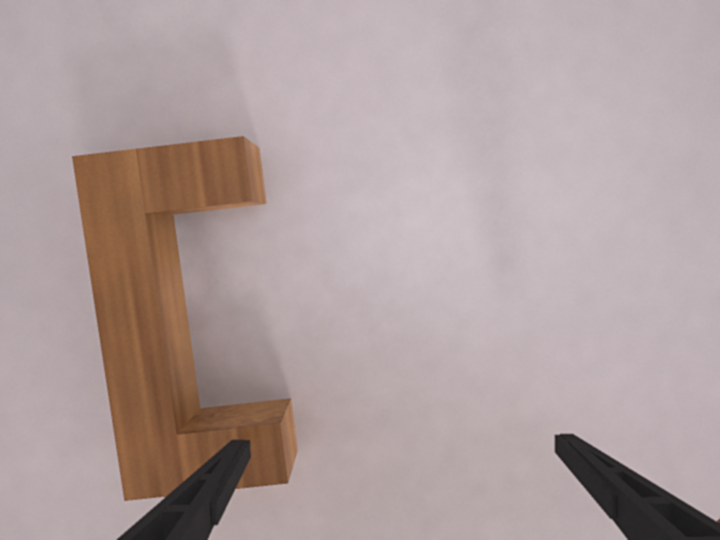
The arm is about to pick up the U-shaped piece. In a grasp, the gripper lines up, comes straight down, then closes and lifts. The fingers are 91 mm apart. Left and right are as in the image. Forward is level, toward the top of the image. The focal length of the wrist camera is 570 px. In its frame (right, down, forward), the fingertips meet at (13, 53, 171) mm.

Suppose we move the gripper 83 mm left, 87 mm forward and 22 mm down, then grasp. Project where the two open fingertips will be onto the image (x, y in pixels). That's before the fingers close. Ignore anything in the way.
(9, 165) and (285, 159)

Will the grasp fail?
Yes

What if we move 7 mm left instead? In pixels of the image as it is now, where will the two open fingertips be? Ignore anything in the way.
(226, 448) and (529, 443)

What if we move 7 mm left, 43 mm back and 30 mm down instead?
(248, 533) and (502, 528)
